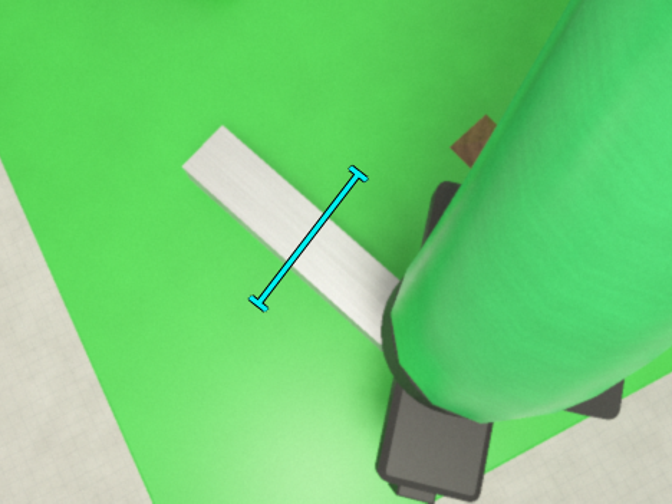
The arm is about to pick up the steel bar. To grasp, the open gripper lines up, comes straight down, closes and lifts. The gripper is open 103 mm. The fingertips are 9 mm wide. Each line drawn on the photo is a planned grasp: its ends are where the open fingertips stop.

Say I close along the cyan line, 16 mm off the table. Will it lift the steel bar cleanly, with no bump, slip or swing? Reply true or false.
true
